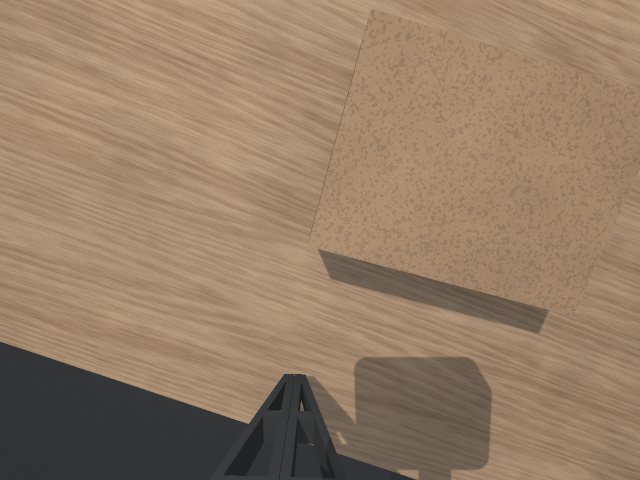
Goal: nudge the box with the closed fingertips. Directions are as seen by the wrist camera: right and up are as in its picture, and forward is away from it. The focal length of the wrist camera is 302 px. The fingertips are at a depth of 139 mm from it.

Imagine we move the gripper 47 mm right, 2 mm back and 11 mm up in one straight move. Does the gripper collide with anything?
No.

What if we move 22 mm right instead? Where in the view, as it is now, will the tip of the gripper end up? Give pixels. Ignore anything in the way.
[342, 382]
